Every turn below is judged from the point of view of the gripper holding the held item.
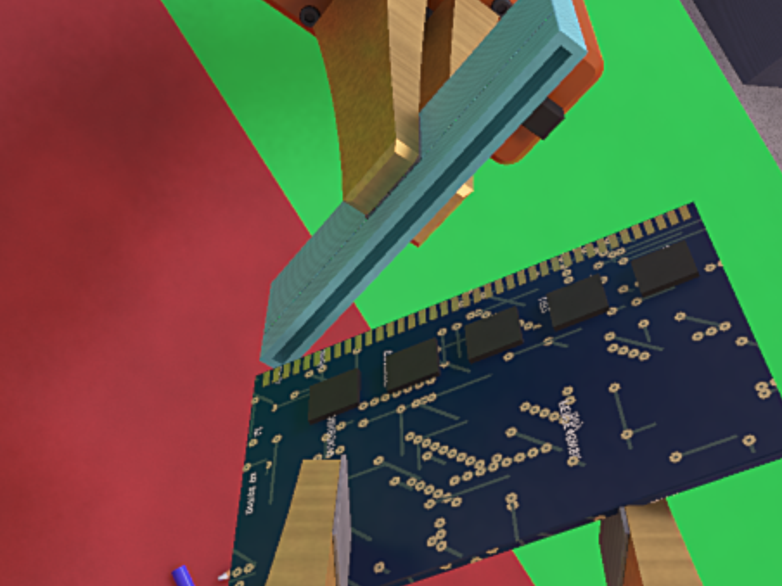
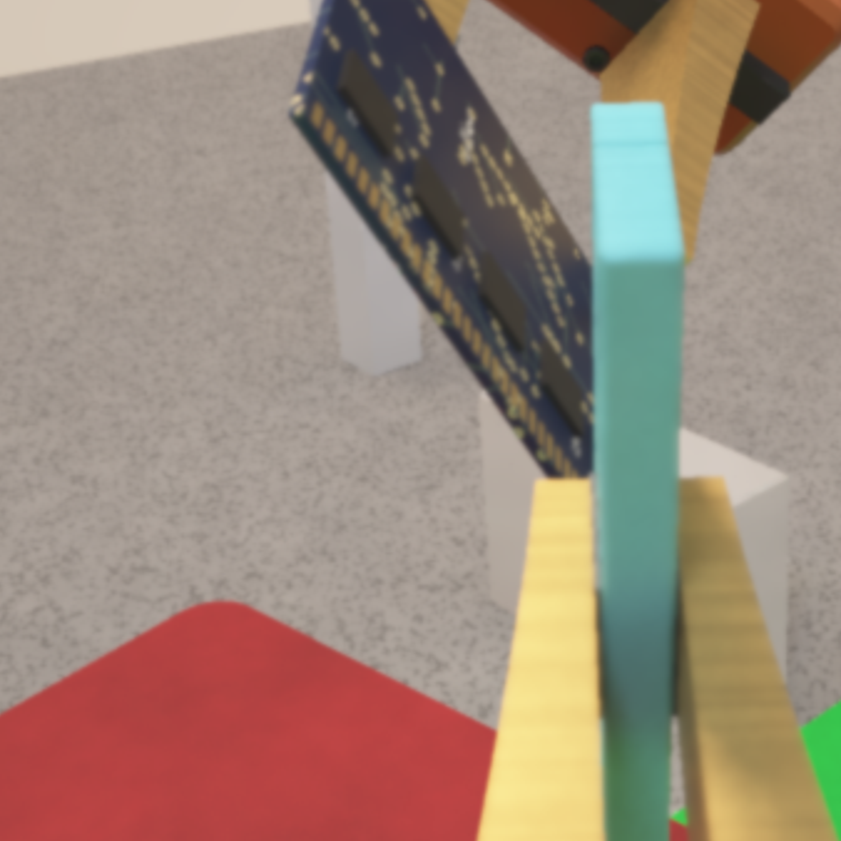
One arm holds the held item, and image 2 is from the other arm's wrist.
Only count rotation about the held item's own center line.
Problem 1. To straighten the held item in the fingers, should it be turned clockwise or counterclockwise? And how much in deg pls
25° clockwise
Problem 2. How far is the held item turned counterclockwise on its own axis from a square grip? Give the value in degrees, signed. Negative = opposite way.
25
